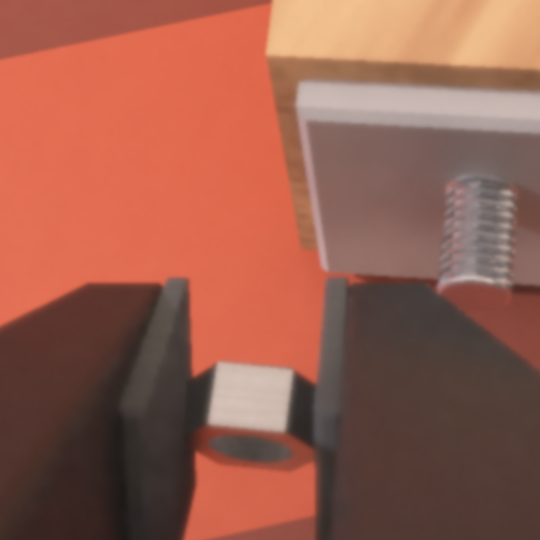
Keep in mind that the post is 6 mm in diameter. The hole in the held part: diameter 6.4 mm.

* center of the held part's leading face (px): (259, 385)
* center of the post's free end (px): (474, 296)
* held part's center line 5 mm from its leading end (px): (250, 447)
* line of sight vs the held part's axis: 70 deg
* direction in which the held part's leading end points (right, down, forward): [0.11, -0.92, 0.39]
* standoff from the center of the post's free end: 10 mm
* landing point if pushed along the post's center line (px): (273, 270)
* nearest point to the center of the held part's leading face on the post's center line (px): (466, 411)

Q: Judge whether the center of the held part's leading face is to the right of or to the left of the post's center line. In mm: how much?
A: 16 mm left

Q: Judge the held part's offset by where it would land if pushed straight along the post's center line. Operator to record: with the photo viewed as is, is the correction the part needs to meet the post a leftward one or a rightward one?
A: Rightward

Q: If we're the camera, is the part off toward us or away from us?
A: toward us

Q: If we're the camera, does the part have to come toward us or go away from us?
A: away from us
